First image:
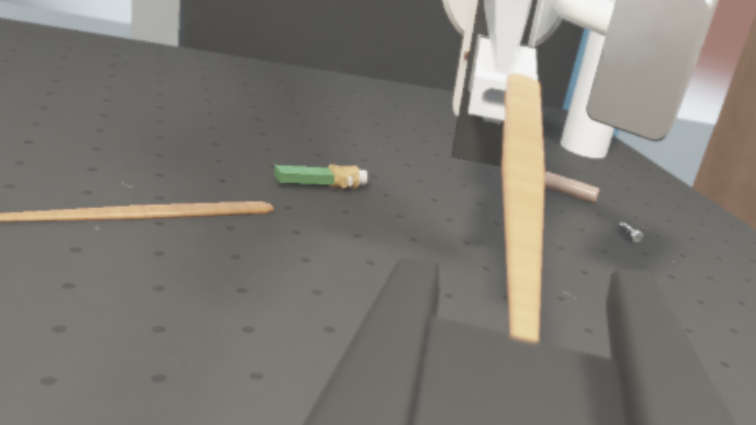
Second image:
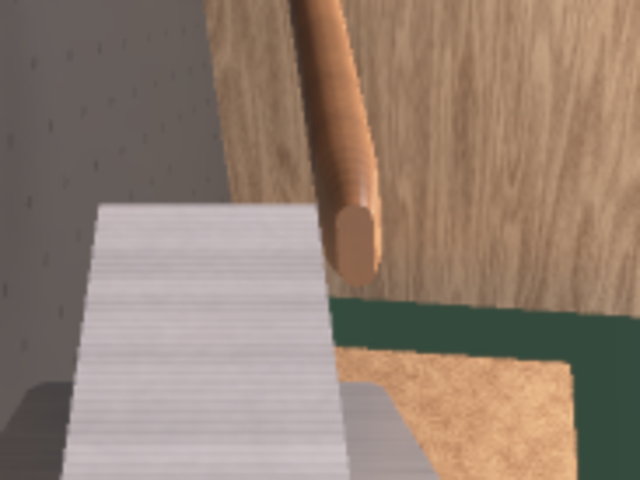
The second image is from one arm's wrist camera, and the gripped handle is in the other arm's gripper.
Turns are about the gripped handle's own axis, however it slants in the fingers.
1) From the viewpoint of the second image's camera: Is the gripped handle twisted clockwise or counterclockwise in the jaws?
Counterclockwise

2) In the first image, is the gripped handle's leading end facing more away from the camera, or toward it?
Away
